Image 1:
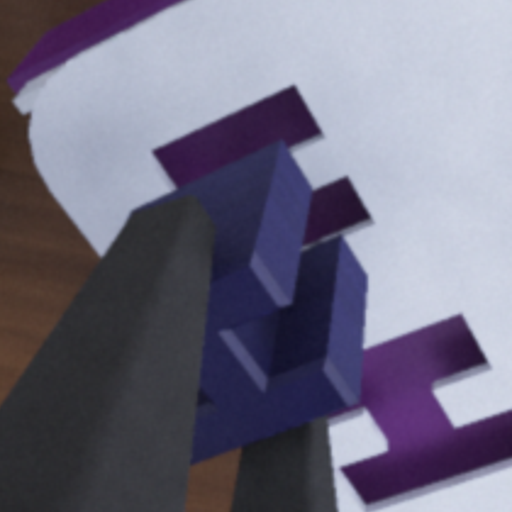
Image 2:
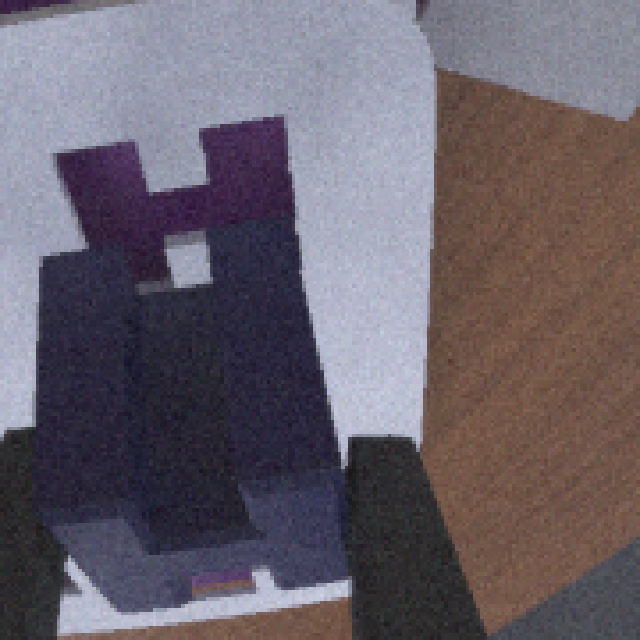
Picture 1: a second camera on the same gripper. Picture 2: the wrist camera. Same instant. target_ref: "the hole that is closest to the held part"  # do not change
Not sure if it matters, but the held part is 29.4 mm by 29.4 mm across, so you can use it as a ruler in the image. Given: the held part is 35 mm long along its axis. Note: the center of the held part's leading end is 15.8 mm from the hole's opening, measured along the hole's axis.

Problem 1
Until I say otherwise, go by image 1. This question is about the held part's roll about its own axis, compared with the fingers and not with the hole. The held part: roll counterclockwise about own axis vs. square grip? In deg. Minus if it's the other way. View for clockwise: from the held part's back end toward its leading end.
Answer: 6
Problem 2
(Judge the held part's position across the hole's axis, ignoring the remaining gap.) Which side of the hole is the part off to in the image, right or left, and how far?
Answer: Right, 0.7 mm
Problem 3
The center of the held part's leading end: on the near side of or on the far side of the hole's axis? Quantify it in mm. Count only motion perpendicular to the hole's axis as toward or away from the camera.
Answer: Far side, 1.0 mm
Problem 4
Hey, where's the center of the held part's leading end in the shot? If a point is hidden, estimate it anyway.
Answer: (252, 240)
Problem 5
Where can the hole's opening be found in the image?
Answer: (262, 189)
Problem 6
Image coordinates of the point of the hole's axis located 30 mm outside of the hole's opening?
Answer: (237, 281)
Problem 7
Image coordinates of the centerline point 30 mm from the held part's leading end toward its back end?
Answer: (224, 349)
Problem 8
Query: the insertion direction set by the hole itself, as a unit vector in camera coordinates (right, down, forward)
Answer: [0.03, -0.56, 0.83]
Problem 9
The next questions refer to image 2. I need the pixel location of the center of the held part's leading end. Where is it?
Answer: (185, 305)
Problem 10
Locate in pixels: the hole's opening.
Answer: (185, 217)
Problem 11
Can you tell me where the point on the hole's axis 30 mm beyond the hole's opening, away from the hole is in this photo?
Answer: (205, 397)
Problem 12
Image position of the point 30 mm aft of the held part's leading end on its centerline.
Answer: (208, 517)
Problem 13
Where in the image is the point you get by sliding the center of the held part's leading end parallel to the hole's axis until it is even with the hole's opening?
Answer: (177, 218)
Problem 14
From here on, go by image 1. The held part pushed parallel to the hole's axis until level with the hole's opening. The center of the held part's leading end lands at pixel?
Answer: (264, 194)
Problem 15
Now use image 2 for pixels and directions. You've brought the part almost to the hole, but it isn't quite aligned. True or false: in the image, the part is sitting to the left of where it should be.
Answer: True
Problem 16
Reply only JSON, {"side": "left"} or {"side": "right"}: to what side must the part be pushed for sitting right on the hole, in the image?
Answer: {"side": "right"}
